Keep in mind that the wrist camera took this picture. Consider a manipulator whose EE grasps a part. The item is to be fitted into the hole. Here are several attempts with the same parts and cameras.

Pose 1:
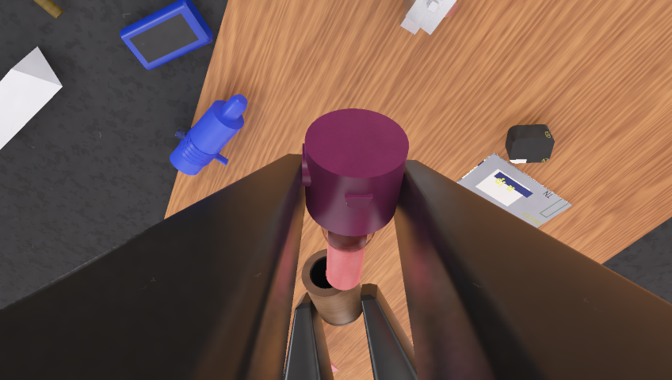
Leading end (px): (343, 275)
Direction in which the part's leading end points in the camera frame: [-0.04, 0.68, 0.73]

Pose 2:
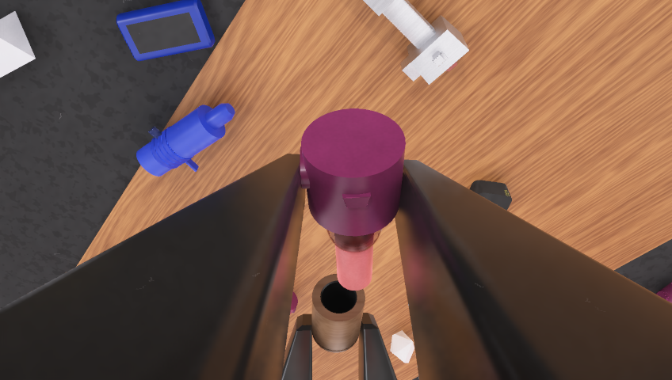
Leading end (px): (354, 276)
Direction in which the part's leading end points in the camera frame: [0.04, 0.68, 0.73]

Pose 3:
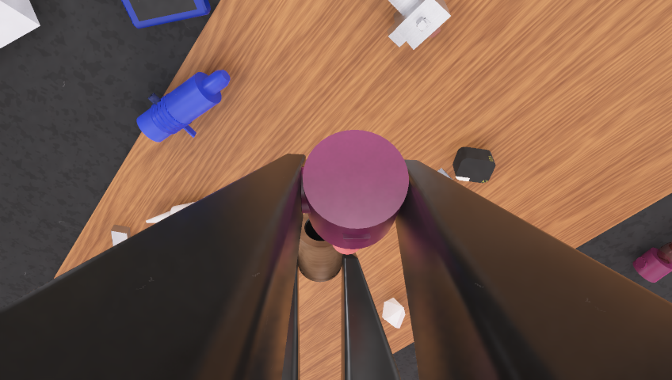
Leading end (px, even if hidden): (347, 238)
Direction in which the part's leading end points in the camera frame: [-0.01, 0.34, 0.94]

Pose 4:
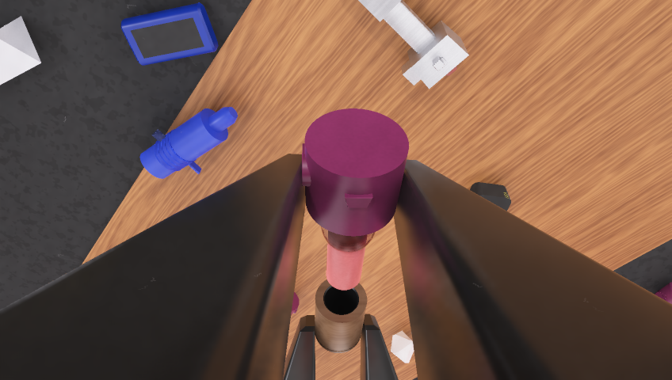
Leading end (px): (343, 275)
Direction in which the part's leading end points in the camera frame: [-0.04, 0.68, 0.73]
